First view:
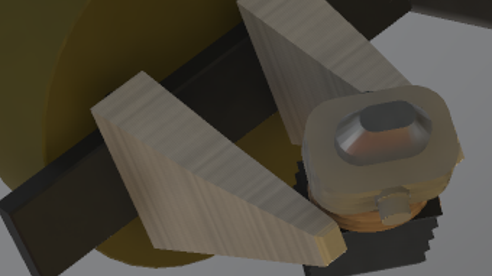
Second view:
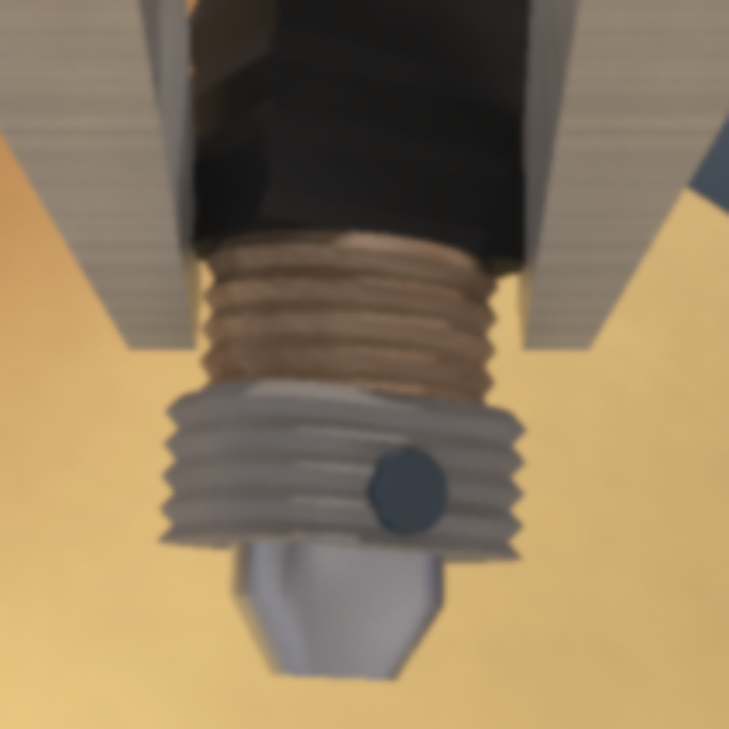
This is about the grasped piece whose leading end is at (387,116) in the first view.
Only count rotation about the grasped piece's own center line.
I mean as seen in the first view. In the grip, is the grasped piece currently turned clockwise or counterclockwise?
Clockwise
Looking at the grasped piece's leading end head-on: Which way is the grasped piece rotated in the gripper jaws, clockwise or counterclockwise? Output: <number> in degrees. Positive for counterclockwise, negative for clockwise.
-29
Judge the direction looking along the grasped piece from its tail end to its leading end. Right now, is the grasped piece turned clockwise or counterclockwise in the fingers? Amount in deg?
Counterclockwise, 29 degrees
